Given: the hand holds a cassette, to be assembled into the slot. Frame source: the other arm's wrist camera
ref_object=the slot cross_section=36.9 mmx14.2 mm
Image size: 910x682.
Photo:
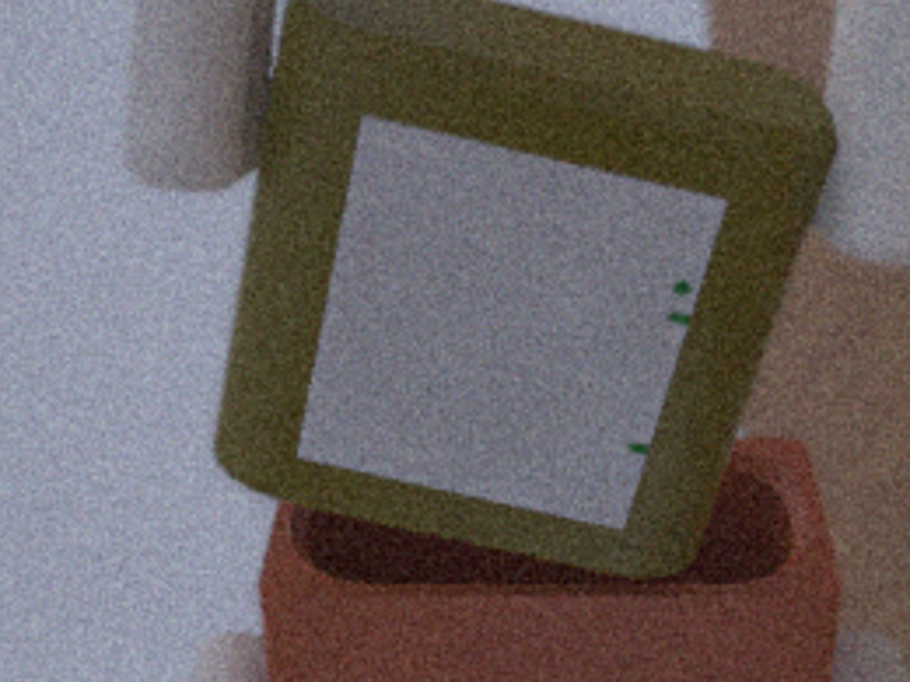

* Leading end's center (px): x=456, y=492
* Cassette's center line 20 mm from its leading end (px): x=515, y=260
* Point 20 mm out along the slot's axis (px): x=550, y=283
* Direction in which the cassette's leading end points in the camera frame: [-0.22, 0.87, 0.44]
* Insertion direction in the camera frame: [0.00, 0.90, 0.44]
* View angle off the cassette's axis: 53°
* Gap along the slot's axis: 3.9 mm
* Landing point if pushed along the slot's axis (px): x=457, y=534
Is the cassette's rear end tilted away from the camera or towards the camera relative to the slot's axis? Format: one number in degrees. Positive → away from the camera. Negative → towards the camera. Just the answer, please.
-1
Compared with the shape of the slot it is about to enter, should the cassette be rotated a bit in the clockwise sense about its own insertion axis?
No
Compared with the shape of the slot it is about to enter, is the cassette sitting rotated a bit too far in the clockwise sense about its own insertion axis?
Yes
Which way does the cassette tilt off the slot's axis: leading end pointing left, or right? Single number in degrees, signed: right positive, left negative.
-13
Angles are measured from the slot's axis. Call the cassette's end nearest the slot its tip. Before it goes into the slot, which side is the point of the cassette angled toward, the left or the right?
It's angled toward the left.
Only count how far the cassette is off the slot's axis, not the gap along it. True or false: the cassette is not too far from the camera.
True
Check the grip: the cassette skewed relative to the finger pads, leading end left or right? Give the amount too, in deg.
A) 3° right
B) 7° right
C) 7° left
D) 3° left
C
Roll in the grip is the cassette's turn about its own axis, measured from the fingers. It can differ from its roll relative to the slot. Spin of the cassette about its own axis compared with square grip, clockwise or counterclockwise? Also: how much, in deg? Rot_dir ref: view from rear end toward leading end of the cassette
1° clockwise
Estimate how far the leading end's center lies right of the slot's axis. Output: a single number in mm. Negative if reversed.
-6.9
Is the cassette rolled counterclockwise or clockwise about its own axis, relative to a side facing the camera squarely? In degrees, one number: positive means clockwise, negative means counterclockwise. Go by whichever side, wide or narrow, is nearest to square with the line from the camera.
-3
